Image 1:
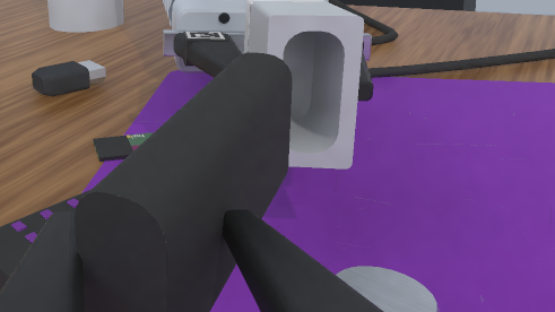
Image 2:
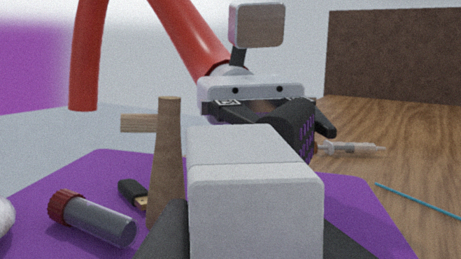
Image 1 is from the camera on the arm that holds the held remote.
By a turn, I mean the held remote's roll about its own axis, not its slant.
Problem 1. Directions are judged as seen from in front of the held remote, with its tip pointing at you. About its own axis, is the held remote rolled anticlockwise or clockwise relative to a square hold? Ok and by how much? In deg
Clockwise, 2.0 deg
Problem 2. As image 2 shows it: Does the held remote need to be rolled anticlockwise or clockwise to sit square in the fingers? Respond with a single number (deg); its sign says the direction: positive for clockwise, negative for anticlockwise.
-2.0
